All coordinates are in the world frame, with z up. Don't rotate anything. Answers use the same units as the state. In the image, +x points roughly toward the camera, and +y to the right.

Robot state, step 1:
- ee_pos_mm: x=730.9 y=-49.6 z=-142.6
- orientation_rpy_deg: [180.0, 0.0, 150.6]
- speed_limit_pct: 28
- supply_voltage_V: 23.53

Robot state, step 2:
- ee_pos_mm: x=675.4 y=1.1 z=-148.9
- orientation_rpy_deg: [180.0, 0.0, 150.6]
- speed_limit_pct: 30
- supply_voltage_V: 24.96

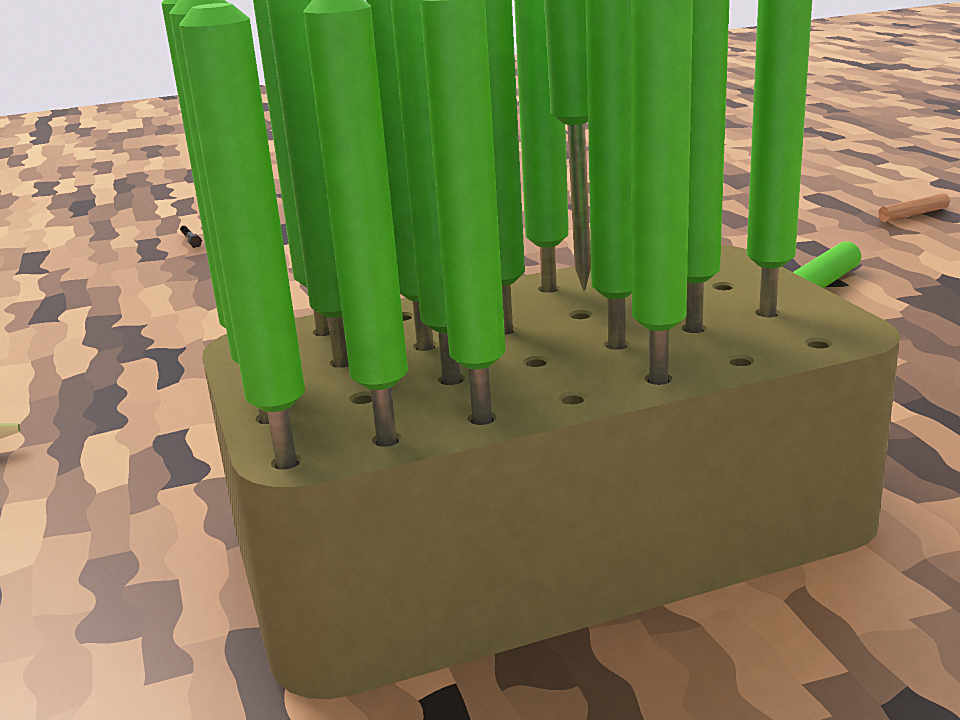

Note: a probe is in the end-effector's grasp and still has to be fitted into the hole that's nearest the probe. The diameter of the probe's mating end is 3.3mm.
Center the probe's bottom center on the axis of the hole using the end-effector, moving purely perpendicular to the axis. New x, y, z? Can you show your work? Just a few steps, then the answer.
Now at x=675.4 y=1.1 z=-148.9
Move by x=-0.6 y=-0.9 z=0.0
x: 675.4 - 0.6 = 674.8
y: 1.1 - 0.9 = 0.2
z: -148.9 + 0.0 = -148.9
Final answer: x=674.8 y=0.2 z=-148.9
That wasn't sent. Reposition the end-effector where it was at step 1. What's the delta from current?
x=55.5 y=-50.7 z=6.3
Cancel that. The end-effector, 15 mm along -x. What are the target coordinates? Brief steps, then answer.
Now at x=675.4 y=1.1 z=-148.9
Move by x=-15.0 y=0.0 z=0.0
x: 675.4 - 15.0 = 660.4
y: 1.1 + 0.0 = 1.1
z: -148.9 + 0.0 = -148.9
Final answer: x=660.4 y=1.1 z=-148.9
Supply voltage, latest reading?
24.96 V
